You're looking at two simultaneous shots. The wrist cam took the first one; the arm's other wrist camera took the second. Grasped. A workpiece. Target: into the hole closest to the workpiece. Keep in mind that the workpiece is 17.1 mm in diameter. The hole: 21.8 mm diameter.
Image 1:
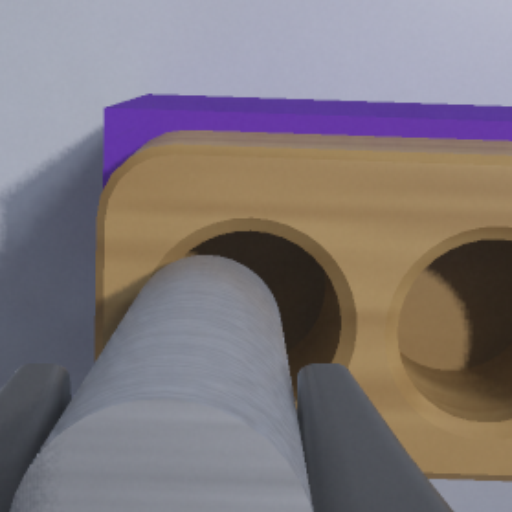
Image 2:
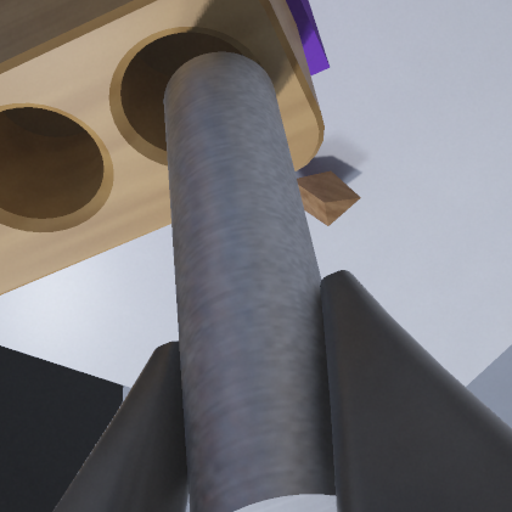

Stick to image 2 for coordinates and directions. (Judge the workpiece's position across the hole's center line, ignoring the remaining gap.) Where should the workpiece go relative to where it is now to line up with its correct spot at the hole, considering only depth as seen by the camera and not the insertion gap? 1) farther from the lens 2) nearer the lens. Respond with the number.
1
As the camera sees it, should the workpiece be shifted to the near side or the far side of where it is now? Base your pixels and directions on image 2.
the far side
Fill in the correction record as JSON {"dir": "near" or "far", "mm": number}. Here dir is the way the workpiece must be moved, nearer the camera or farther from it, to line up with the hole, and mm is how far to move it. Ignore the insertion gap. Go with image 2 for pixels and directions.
{"dir": "far", "mm": 2}
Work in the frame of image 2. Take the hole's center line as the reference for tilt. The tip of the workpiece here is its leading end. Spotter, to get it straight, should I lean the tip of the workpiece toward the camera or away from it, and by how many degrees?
Away from the camera, 2°
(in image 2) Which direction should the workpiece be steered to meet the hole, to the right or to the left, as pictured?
It should be steered to the left.
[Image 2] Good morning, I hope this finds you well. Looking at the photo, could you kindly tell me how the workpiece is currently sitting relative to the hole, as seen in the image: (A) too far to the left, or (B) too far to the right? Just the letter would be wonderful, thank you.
B
